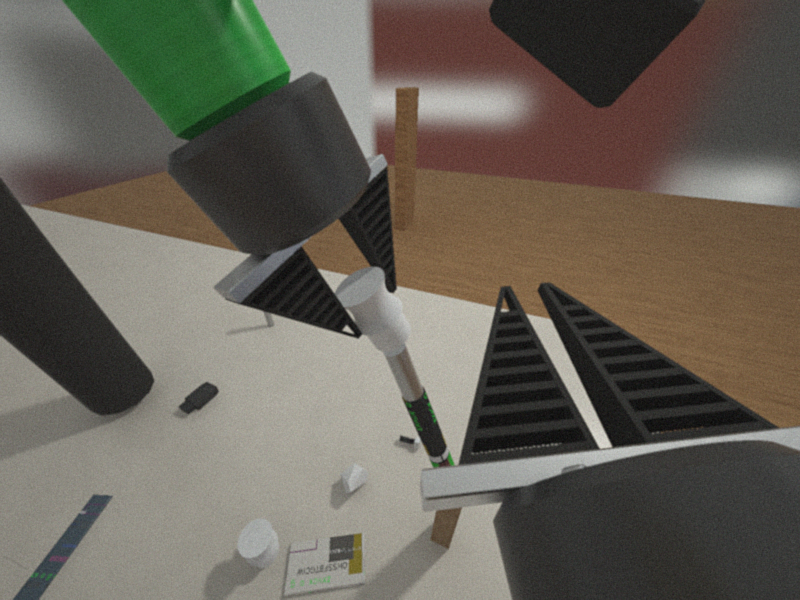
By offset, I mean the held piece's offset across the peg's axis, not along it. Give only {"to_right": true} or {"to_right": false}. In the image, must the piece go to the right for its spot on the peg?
{"to_right": false}
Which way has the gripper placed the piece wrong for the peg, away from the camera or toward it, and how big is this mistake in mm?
Toward the camera, 2 mm.
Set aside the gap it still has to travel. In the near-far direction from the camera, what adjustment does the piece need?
Move it farther from the camera.
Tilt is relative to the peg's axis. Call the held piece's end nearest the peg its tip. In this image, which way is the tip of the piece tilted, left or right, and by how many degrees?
Right, 9 degrees
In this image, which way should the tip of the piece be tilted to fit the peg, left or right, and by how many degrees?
Left, 9 degrees
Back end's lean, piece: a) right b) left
b
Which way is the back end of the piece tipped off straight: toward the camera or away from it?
The back end is tipped toward the camera.
